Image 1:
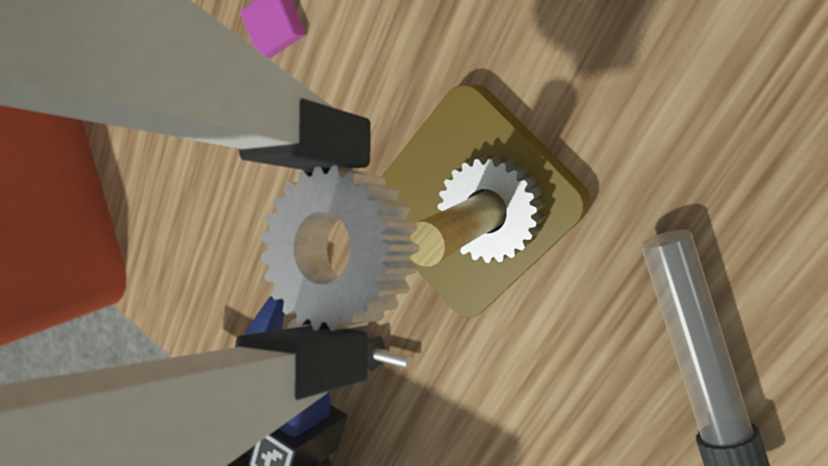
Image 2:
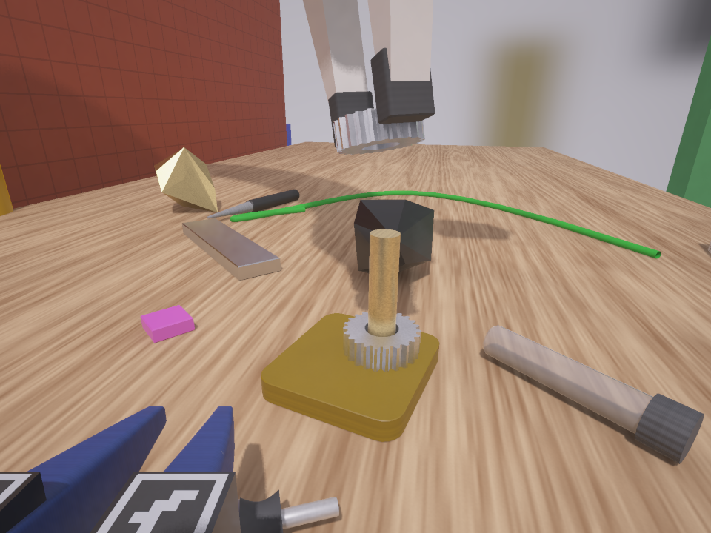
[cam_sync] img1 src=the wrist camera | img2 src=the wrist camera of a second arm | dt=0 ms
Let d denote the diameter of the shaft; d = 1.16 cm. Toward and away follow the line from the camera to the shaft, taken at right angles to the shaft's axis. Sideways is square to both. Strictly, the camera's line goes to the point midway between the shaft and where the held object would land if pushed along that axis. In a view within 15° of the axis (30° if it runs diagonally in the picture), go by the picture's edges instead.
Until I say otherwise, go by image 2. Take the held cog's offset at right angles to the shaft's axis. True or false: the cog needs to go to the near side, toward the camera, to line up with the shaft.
True
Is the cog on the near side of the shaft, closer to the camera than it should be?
No
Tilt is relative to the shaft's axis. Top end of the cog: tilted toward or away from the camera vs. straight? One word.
away
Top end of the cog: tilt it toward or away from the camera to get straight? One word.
toward
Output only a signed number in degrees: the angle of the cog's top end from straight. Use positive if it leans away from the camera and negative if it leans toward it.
12
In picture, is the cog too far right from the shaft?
No
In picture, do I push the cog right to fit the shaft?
Yes
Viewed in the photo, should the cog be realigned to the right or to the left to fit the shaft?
Right
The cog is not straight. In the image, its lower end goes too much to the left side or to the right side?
right
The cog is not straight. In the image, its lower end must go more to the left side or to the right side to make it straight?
left
